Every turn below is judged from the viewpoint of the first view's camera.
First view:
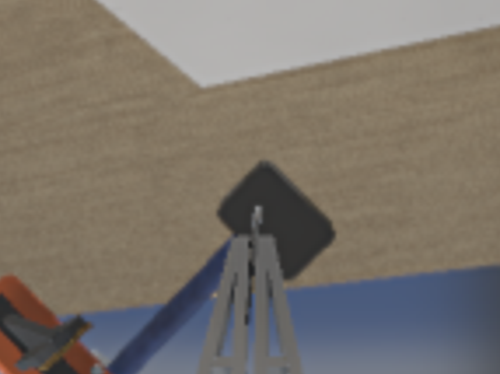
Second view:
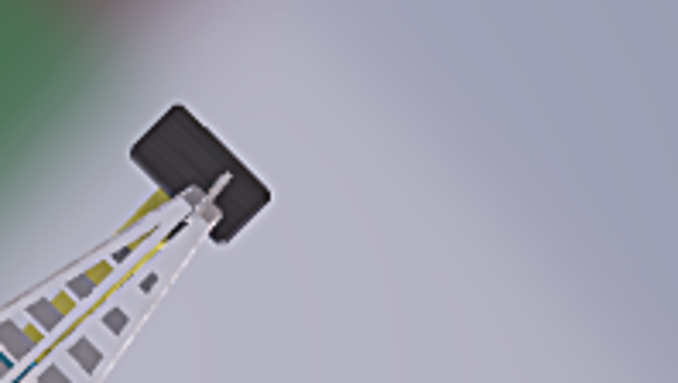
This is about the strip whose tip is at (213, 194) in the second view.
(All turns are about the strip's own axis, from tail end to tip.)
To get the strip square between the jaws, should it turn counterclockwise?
yes
